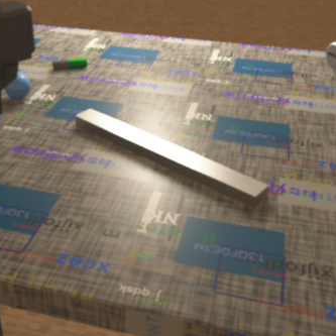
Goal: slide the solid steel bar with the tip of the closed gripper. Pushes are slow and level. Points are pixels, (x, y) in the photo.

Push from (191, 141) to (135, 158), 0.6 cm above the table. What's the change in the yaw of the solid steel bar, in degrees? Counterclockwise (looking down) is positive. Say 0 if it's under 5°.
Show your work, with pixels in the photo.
In the photo, it goes mostly left.
The center of mass is at (160, 151).
The push's line passes through the center of mass.
Pushing left, through the center of mass, slides it with almost no turn.
Answer: 0
